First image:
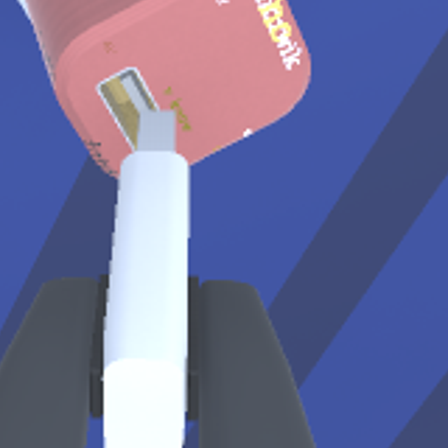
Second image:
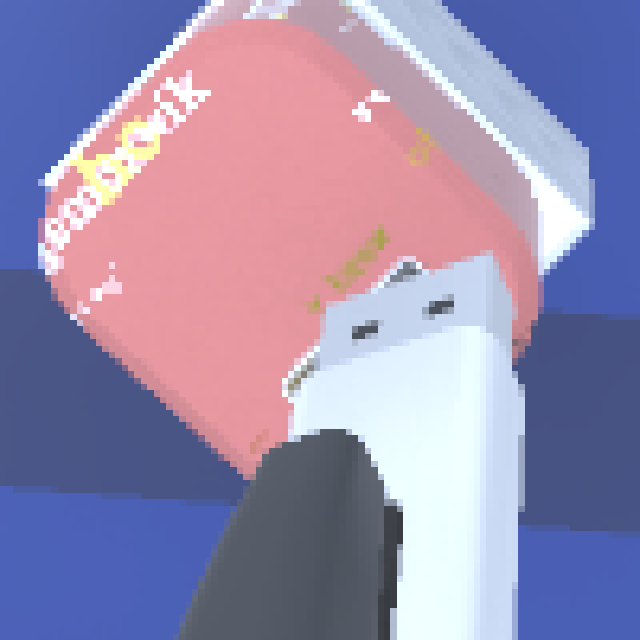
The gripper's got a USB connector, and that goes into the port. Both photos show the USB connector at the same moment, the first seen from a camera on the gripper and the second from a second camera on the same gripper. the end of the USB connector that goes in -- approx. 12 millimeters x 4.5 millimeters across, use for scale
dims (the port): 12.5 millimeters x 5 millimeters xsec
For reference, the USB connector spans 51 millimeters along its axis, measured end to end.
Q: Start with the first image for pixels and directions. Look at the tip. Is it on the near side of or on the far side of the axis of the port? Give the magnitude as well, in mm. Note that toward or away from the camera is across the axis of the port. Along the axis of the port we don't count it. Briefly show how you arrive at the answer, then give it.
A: The first image: tip at [157, 151], port at [135, 112]
The second image: tip at [420, 305], port at [371, 348]
Let g be the gap along the axis, d the offset away from the first image's camera, and s the offset to the right in the first image
s ≈ 0.6 mm
In the first image it looks 5.6 mm out along the axis: 0.59 g + 0.81 d = 5.6
In the second image it looks -3.6 mm out along the axis: 0.24 g - 0.78 d - 0.57 s = -3.6
Solving: g = 2.6 mm, d = 5.0 mm
Answer: Far side, 5.0 mm
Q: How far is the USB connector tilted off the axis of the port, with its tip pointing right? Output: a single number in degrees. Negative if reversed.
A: 12
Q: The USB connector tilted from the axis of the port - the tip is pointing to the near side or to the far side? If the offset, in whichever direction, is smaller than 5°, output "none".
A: Far side
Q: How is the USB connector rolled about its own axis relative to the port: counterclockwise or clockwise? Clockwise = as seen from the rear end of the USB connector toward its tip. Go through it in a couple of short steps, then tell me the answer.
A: Across its tip, its midline runs from [139, 151] to [174, 151]
Matched to the port, that would run from [141, 157] to [173, 145]
So it's rolled about 25° clockwise
Answer: Clockwise
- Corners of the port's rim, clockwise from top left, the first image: [97, 86], [133, 67], [172, 137], [138, 154]
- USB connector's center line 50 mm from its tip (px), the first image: [143, 406]
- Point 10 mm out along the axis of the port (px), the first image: [154, 157]
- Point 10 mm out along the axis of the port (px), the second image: [362, 384]
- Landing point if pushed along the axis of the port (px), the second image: [422, 296]
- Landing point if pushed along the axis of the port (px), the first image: [152, 139]
